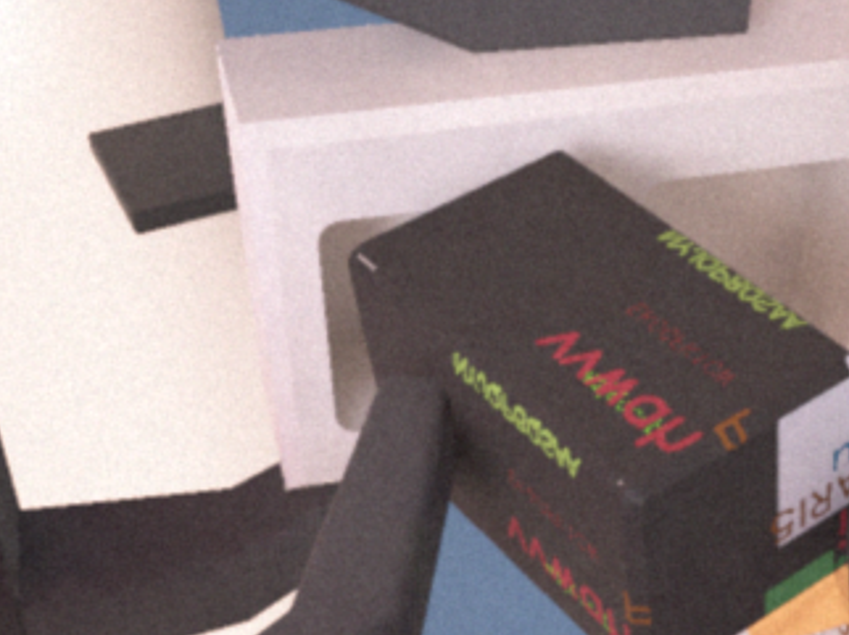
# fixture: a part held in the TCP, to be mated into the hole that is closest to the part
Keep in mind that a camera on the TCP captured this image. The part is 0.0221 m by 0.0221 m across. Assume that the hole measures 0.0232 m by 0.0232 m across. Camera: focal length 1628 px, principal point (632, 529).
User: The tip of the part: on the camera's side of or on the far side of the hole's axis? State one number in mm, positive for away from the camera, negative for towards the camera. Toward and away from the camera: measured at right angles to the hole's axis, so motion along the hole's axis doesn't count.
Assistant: -6

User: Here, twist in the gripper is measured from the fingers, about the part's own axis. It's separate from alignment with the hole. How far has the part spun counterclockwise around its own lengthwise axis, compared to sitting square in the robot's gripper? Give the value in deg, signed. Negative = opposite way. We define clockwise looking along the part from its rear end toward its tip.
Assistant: 8

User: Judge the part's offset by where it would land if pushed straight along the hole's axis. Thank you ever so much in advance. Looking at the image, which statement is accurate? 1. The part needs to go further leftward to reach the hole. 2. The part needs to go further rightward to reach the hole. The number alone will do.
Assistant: 1

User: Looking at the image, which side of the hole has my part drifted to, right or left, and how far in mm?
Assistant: Right, 2 mm

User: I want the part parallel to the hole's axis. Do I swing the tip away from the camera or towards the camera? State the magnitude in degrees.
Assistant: 6 degrees away

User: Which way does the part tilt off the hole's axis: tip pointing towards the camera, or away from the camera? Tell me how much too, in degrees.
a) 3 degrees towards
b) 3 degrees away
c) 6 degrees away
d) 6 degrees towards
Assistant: d

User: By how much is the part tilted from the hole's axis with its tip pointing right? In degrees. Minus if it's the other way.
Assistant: -19

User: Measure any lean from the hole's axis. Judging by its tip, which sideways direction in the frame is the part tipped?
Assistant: Left

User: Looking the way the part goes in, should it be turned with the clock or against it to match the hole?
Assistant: With it

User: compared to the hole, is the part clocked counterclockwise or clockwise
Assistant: counterclockwise

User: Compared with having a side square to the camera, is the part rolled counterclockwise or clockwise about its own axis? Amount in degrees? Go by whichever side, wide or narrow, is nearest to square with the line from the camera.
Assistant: 31 degrees clockwise
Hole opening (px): (452, 317)
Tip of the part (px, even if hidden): (471, 297)
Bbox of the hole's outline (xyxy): [315, 191, 575, 435]
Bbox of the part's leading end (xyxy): [350, 153, 574, 433]
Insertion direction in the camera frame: [-0.30, -0.65, 0.70]
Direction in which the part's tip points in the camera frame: [-0.61, -0.54, 0.58]
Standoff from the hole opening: 6 mm
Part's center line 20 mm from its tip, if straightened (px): (529, 436)
